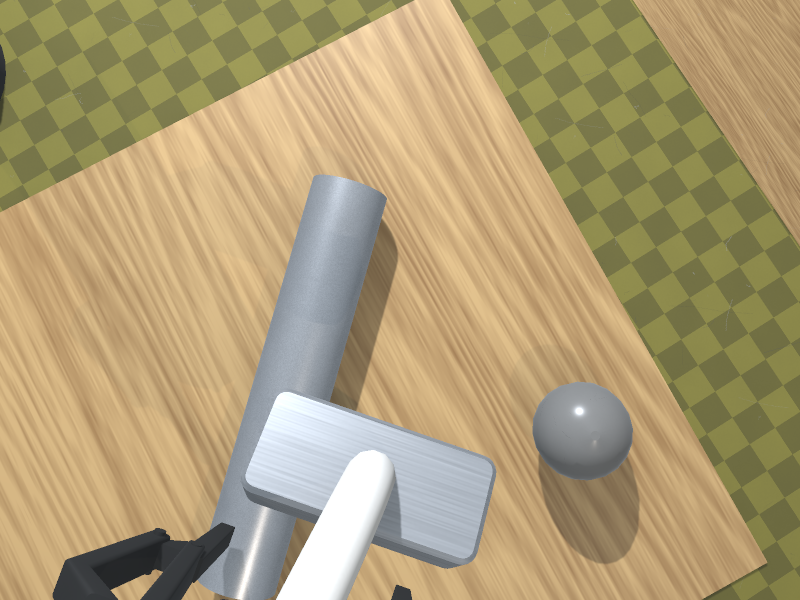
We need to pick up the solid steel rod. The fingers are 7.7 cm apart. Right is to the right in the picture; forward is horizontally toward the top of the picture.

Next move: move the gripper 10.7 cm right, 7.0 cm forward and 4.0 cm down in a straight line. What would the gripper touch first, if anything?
The ball
